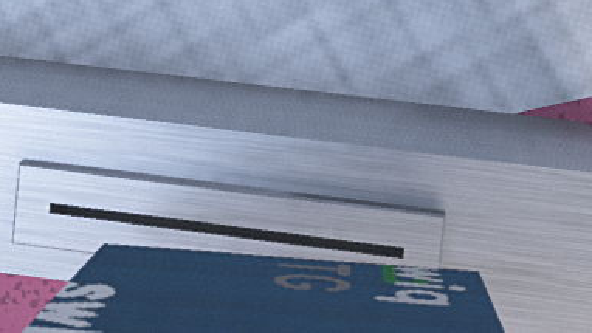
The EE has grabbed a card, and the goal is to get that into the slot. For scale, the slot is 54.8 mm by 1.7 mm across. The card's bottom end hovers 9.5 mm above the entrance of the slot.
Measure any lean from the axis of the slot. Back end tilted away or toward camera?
toward

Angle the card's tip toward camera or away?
toward

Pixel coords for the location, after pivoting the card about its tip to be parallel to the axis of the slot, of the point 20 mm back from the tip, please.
(281, 309)

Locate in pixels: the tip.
(287, 259)

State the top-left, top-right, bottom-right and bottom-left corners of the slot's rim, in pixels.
(53, 203), (400, 247), (399, 258), (52, 214)

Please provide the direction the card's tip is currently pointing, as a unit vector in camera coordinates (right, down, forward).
[0.13, 0.05, 0.99]

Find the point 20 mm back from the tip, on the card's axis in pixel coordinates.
(279, 297)

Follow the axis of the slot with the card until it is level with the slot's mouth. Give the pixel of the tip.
(289, 240)

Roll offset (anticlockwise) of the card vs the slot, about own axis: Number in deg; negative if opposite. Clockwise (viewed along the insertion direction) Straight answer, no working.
3

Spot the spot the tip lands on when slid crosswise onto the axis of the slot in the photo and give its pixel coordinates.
(217, 249)

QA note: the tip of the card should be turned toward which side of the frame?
Left

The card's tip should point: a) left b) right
a

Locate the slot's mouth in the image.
(223, 230)
